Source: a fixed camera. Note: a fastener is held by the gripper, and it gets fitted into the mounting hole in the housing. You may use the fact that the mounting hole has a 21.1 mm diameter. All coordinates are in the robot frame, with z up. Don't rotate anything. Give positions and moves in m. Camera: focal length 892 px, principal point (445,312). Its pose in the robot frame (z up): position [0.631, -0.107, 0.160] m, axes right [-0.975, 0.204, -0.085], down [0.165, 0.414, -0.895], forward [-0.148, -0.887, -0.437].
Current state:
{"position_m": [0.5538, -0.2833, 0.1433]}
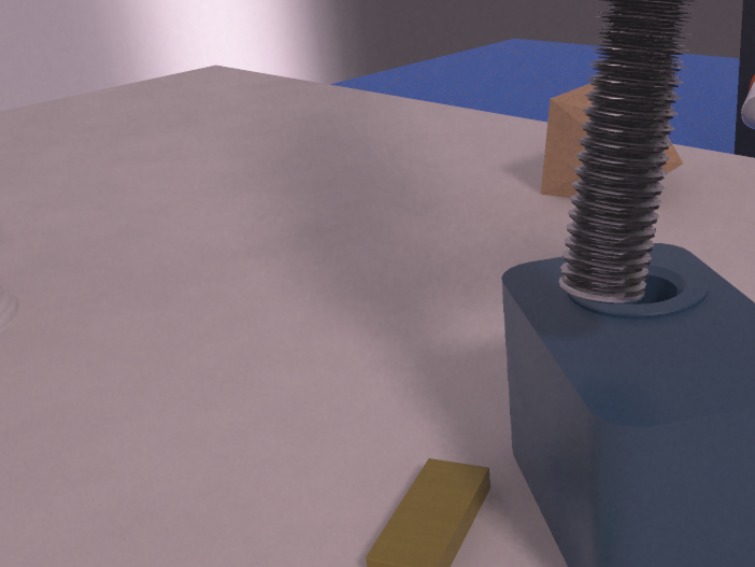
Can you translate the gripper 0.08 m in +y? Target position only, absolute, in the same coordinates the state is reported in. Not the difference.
[0.5538, -0.2033, 0.1433]
